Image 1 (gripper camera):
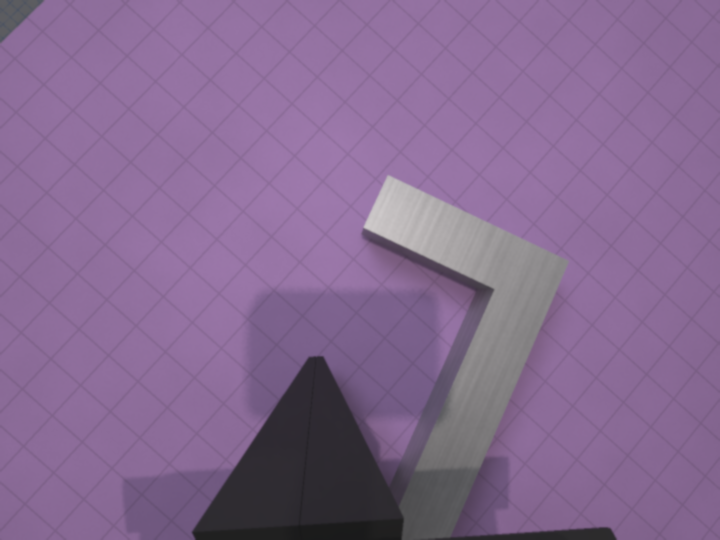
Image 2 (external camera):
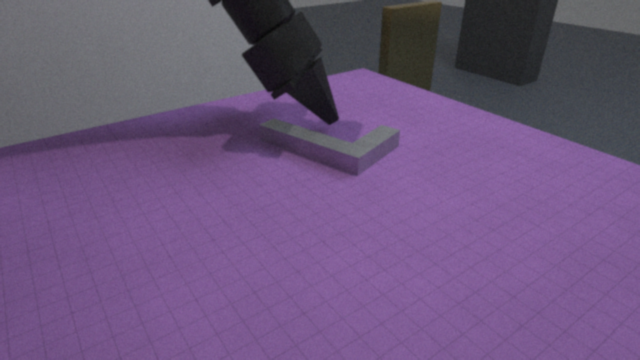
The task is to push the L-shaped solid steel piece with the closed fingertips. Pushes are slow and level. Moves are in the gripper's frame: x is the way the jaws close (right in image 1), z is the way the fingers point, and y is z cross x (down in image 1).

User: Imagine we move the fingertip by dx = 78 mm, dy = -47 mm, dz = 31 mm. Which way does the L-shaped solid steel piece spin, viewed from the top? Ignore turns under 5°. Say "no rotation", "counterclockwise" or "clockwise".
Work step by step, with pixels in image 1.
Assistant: The push goes from (317, 366) to (522, 207).
In image 1, it goes mostly right.
The center of mass is at (459, 343).
The push's line passes above the center of mass.
Pushing right, above the center of mass, turns it clockwise.
Answer: clockwise

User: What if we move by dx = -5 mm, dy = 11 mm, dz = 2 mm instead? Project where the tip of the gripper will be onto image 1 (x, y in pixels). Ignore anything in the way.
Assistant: (307, 383)
